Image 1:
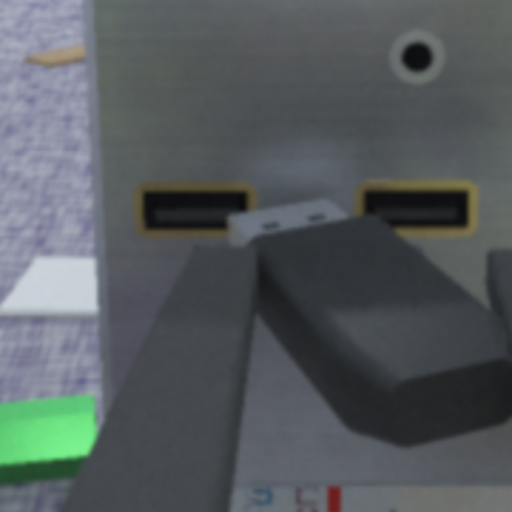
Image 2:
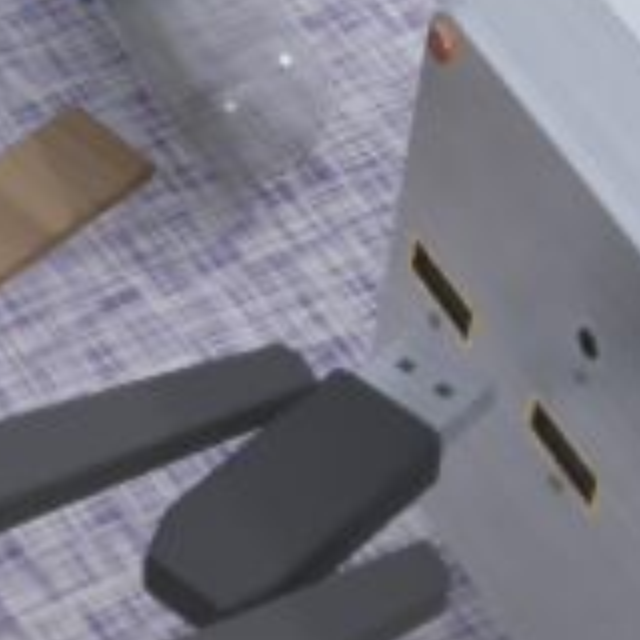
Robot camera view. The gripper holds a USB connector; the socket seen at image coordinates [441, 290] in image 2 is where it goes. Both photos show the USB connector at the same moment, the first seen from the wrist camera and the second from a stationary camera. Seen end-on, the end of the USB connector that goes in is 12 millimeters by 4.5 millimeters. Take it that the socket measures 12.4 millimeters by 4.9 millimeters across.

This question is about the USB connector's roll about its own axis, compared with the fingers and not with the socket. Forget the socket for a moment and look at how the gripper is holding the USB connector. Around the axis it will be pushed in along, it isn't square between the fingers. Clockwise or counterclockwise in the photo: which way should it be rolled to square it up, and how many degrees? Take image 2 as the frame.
clockwise, 4 degrees
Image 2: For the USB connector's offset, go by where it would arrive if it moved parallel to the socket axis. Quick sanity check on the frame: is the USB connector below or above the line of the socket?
Below
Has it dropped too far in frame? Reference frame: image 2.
Yes
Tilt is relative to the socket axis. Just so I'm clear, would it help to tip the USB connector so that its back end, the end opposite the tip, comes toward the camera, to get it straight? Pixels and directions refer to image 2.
No
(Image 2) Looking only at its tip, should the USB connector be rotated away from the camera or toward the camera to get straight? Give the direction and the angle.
Toward the camera, 13°
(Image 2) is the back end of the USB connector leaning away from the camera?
no
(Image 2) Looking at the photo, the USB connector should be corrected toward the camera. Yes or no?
No
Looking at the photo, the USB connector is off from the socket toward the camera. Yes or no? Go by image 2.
Yes
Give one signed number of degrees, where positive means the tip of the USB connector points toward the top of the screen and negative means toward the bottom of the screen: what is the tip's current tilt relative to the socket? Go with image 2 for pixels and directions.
16
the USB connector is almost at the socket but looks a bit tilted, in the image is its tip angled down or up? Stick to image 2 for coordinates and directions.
its tip is angled up.
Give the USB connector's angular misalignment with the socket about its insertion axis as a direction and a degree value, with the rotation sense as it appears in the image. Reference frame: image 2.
anticlockwise 3 deg
